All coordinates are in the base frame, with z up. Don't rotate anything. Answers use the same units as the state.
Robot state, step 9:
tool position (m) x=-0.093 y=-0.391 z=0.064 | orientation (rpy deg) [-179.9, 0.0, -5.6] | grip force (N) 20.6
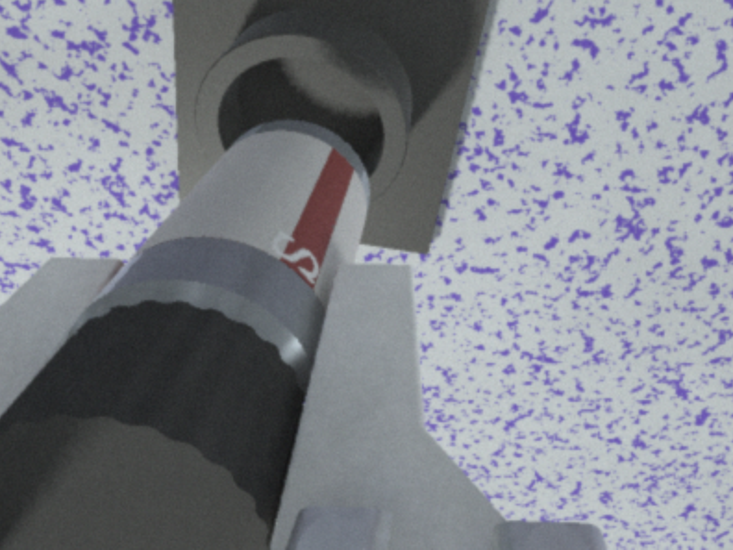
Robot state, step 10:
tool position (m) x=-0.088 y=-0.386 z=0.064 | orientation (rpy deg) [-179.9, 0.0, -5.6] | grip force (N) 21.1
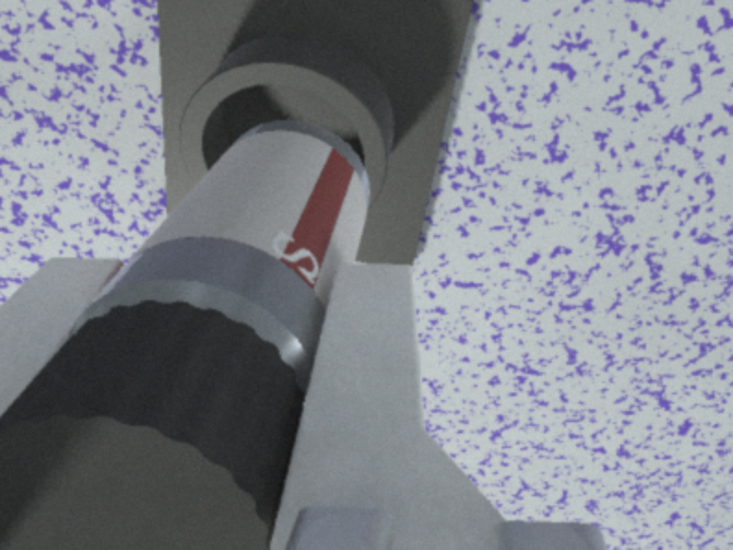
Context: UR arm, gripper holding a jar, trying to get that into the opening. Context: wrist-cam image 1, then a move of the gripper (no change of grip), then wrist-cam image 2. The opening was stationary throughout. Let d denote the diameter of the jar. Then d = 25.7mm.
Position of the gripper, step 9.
x=-0.093 y=-0.391 z=0.064
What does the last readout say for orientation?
[-179.9, 0.0, -5.6]
